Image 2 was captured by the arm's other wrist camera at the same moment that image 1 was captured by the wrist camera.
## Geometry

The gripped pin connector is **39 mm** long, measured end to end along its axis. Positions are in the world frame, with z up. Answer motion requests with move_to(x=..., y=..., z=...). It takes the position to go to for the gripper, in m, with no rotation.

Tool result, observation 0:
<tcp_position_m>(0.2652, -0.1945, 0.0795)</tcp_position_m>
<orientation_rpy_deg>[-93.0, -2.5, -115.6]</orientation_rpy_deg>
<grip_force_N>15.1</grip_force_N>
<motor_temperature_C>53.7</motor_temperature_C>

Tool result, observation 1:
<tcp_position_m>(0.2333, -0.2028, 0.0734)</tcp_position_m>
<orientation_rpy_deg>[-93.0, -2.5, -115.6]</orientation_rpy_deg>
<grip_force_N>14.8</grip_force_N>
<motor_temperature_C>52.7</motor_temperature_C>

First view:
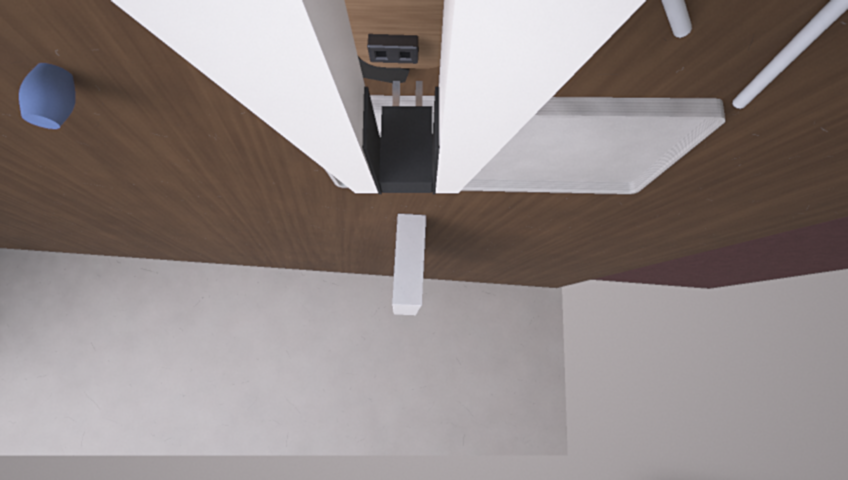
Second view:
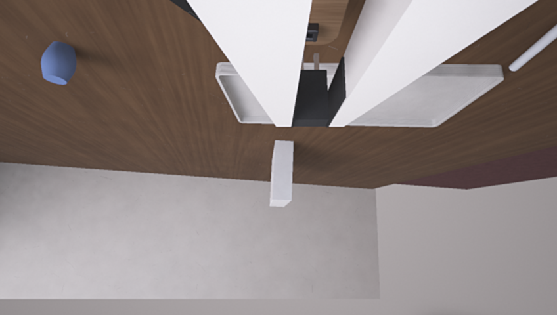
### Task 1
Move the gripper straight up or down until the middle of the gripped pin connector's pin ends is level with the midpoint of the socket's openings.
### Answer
move_to(x=0.2333, y=-0.2028, z=0.0699)
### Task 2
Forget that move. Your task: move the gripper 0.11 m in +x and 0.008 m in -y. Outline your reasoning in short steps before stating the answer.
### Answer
Now at (0.2333, -0.2028, 0.0734)
Move by (0.1100, -0.0080, 0.0000)
x: 0.2333 + 0.1100 = 0.3433
y: -0.2028 - 0.0080 = -0.2108
z: 0.0734 + 0.0000 = 0.0734
=> move_to(x=0.3433, y=-0.2108, z=0.0734)
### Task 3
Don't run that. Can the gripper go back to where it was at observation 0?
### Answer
move_to(x=0.2652, y=-0.1945, z=0.0795)
